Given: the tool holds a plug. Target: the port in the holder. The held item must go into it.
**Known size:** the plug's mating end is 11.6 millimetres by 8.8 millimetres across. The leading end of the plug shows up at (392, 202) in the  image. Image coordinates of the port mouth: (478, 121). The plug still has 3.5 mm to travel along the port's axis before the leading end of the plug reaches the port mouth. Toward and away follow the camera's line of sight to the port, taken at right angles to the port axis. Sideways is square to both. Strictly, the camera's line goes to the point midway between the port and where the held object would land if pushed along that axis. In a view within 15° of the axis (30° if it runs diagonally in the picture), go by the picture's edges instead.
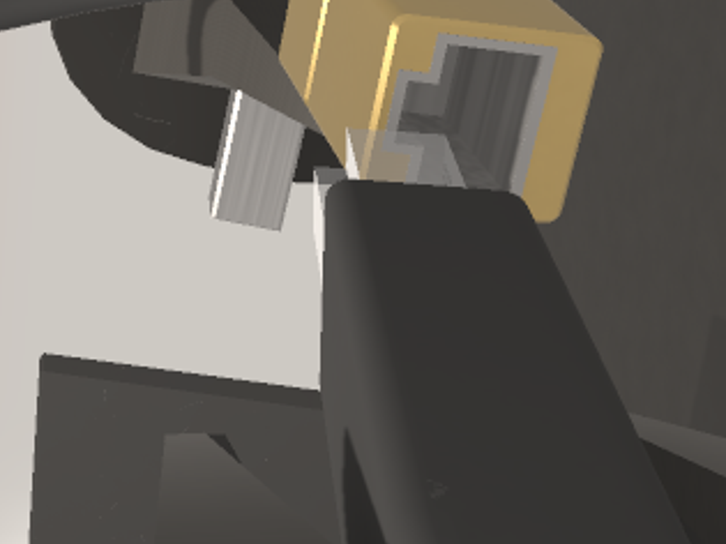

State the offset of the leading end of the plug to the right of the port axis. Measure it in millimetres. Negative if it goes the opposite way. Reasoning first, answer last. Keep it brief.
Tip at (392, 202), port at (478, 121)
Gap along the axis ≈ 3.5 mm
Pushed straight in, it lands at (378, 180)
Its miss has a component of 116.2 px to the left
Scale that way ≈ 13.6 px/mm
Offset = 116.2 / 13.6 = 8.5 mm
=> -8.5
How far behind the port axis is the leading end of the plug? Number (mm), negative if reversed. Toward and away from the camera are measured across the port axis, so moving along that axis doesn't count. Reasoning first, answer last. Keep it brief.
Tip at (392, 202), port at (478, 121)
Gap along the axis ≈ 3.5 mm
Pushed straight in, it lands at (378, 180)
Its miss has a component of 2.8 px away from the viewer
Scale that way ≈ 12.29 px/mm
Offset = 2.8 / 12.29 = 0.2 mm
=> 0.2
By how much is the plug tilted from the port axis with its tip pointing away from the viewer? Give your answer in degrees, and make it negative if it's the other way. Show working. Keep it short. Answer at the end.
Tip at (392, 202)
30 mm back along its center line: (456, 425)
If it were straight, that would be at (555, 456)
The difference has a component of 66.0 px toward the viewer
At about 16.52 px/mm, that's 66.0 / 16.52 = 4.0 mm
Its back end leans asin(4.0 / 30) = 8° that way, so its tip points away from the viewer
=> 8
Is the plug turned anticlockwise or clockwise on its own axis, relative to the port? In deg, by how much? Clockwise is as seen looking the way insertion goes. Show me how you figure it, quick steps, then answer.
Across its tip, its midline runs from (329, 196) to (457, 207)
Matched to the port, that would run from (329, 189) to (456, 215)
So it's rolled about 8° anticlockwise
=> 8 degrees anticlockwise
